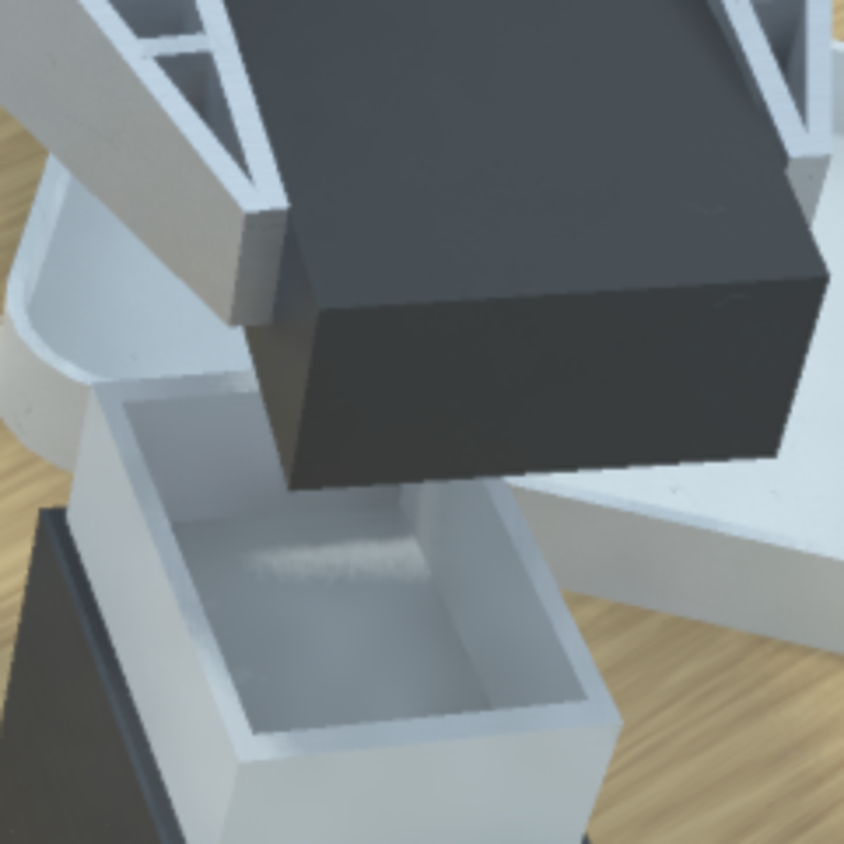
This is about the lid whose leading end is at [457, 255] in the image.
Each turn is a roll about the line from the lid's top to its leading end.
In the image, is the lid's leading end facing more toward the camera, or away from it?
away
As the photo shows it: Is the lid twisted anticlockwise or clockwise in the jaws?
clockwise
